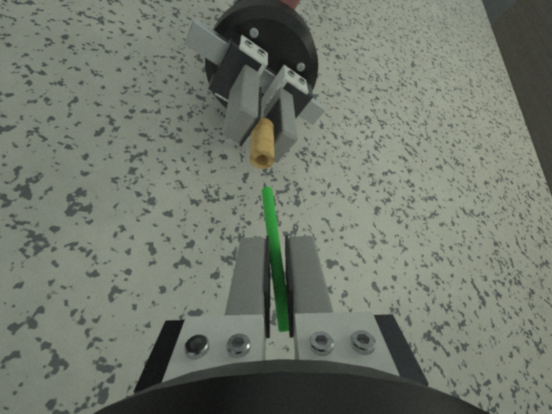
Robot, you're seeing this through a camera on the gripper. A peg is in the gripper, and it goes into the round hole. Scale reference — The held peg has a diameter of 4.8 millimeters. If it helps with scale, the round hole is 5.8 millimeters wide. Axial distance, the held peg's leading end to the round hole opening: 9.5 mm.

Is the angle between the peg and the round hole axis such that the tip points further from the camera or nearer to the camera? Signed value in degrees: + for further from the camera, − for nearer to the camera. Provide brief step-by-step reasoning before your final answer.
If it were straight, the peg would be seen about 46° from end-on
It's seen about 61° from end-on
Its tail end leans 61 - 46 = 15° further from the camera, so its tip points nearer to the camera
Final answer: -15
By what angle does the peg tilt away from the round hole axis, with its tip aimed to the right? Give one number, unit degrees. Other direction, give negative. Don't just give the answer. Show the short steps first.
Tip at [266, 188]
50 mm back along its center line: [282, 308]
If it were straight, that would be at [266, 301]
The difference has a component of 17.1 px to the right
At about 2.94 px/mm, that's 17.1 / 2.94 = 5.8 mm
Its tail end leans asin(5.8 / 50) = 7° that way, so its tip points to the left
Final answer: -7
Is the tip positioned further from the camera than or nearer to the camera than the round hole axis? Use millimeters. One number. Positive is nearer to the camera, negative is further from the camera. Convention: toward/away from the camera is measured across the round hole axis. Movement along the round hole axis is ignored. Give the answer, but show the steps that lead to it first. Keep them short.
Tip at [266, 188], round hole at [262, 160]
Gap along the axis ≈ 9.5 mm
Pushed straight in, it lands at [266, 173]
Its miss has a component of 13.6 px further from the camera
Scale that way ≈ 1.69 px/mm
Offset = 13.6 / 1.69 = 8.0 mm
Final answer: -8.0
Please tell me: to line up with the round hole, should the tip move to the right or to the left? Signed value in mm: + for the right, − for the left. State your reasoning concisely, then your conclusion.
Tip at [266, 188], round hole at [262, 160]
Gap along the axis ≈ 9.5 mm
Pushed straight in, it lands at [266, 173]
Its miss has a component of 4.8 px to the right
Scale that way ≈ 2.22 px/mm
Offset = 4.8 / 2.22 = 2.2 mm
Final answer: -2.2
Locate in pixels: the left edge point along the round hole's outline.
[255, 160]
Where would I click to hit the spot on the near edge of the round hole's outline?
[262, 154]
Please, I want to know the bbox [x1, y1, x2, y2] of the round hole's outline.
[255, 154, 268, 165]
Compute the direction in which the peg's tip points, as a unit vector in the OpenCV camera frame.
[-0.13, -0.89, 0.43]
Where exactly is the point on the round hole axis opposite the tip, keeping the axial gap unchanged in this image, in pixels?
[261, 175]
